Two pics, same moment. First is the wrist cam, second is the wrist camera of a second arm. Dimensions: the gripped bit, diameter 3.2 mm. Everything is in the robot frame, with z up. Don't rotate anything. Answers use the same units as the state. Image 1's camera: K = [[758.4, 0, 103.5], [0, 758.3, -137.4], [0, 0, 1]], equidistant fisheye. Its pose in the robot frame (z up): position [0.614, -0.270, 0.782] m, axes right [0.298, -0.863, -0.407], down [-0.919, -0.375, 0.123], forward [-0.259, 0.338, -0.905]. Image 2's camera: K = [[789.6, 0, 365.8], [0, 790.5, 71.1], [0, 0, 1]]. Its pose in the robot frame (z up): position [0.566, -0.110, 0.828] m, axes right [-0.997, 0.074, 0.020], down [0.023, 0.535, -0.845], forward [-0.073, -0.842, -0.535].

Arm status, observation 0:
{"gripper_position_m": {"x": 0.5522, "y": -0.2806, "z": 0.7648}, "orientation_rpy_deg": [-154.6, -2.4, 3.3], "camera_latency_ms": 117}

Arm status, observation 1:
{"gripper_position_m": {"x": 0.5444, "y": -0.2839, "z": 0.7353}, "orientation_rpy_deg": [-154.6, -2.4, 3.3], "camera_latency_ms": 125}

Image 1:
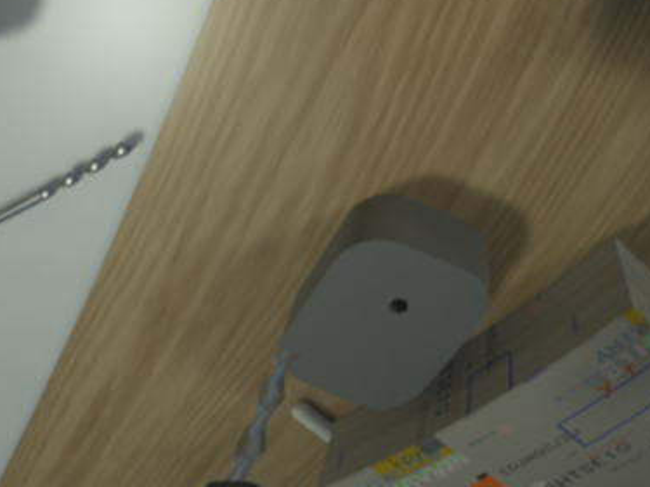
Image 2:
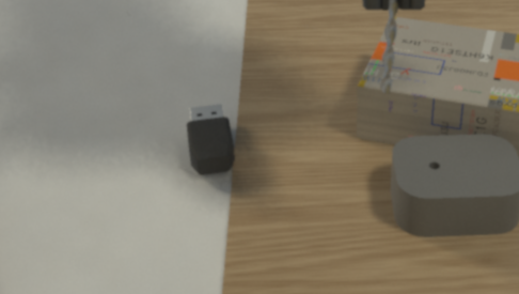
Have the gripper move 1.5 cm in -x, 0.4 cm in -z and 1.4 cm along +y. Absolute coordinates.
{"x": 0.5294, "y": -0.2699, "z": 0.7313}

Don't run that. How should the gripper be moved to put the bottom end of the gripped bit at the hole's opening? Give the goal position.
{"x": 0.5247, "y": -0.3063, "z": 0.6907}
